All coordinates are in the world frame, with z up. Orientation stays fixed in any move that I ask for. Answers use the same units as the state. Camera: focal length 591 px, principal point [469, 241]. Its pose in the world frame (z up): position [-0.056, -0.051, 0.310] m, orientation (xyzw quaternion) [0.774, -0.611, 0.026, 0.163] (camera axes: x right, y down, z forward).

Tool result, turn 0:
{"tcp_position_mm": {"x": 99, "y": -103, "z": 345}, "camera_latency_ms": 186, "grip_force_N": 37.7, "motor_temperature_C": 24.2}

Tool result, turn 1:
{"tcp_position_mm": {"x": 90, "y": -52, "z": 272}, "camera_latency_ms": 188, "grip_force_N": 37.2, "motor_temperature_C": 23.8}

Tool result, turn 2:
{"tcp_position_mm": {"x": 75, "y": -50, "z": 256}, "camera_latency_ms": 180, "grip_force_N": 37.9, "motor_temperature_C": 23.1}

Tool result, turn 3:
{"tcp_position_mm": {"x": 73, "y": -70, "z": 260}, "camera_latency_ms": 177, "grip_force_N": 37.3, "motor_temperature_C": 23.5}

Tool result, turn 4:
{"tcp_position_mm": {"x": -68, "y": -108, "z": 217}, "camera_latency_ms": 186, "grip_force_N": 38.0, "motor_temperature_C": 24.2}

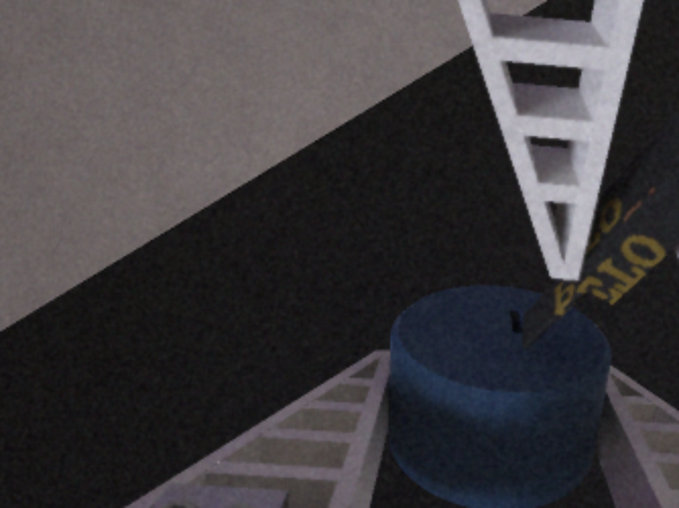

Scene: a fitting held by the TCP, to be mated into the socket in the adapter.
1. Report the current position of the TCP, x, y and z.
{"x": -68, "y": -108, "z": 217}
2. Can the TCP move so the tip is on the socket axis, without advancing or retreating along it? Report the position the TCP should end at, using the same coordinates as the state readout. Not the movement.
{"x": -66, "y": -109, "z": 206}
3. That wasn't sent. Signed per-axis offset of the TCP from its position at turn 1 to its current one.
{"x": -158, "y": -56, "z": -55}
